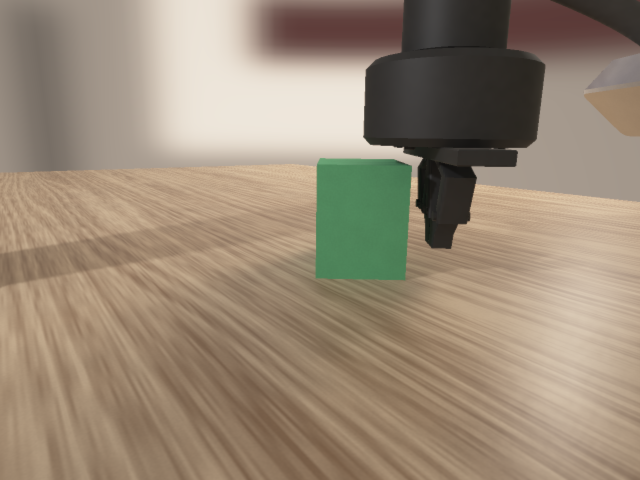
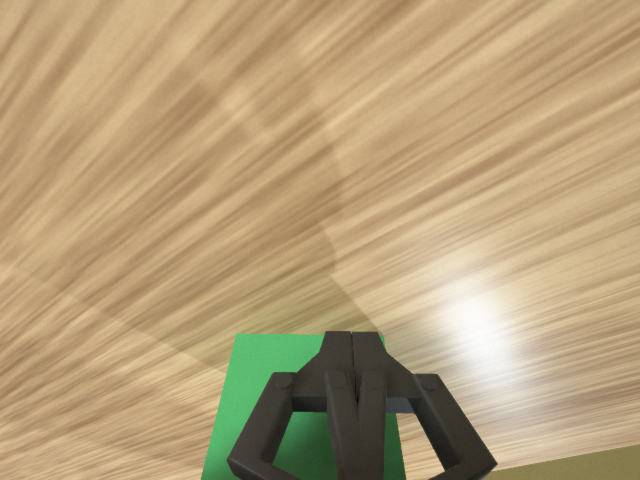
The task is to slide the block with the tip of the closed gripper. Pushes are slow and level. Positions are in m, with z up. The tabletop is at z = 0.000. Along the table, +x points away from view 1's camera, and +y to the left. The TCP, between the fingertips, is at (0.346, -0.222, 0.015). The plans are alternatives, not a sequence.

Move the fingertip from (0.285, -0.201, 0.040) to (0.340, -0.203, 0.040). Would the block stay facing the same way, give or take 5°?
No

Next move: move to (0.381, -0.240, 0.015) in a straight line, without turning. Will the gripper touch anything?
No.

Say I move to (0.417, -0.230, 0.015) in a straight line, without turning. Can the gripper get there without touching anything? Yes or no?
Yes

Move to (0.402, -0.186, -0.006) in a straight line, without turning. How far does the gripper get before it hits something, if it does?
About 0.013 m

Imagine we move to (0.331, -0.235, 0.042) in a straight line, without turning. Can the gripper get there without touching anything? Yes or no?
Yes
